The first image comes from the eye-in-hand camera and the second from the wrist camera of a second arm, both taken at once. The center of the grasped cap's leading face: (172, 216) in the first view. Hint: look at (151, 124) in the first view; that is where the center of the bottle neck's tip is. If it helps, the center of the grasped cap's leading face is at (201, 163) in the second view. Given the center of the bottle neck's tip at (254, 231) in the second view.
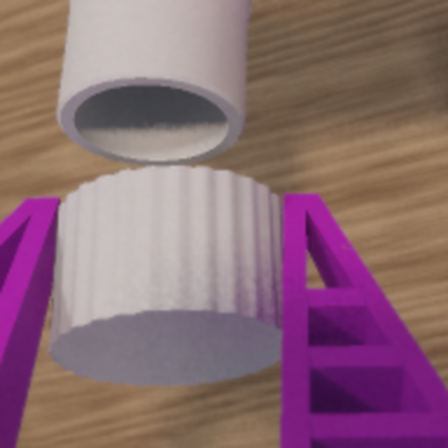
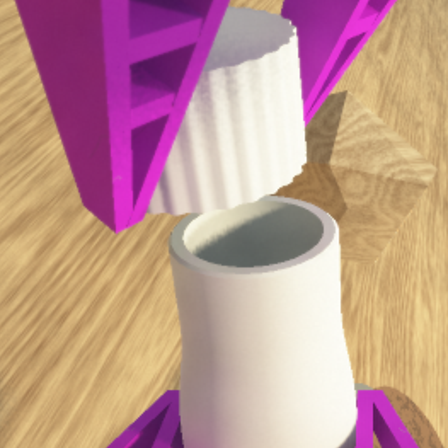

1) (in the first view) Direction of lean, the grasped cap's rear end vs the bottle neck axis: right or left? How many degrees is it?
3 degrees right

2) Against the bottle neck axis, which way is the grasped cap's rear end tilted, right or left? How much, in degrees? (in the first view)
3 degrees right

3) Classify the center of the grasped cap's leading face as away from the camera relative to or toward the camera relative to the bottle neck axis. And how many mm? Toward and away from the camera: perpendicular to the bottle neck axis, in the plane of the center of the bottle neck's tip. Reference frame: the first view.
5.3 mm away
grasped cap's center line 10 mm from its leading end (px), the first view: (172, 297)
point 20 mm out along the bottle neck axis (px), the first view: (139, 284)
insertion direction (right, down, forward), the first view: [-0.01, -0.83, 0.56]
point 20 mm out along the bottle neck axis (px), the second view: (241, 83)
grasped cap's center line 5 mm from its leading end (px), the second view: (195, 126)
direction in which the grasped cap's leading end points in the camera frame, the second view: [0.03, 0.84, 0.54]
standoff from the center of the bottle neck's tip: 9.4 mm
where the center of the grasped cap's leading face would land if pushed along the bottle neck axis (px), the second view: (209, 227)
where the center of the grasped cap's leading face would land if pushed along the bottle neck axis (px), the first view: (176, 147)

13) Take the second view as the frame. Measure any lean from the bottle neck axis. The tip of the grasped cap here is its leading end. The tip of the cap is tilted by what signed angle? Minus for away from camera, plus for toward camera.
-2°

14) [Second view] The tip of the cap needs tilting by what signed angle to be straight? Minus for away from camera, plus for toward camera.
+2°
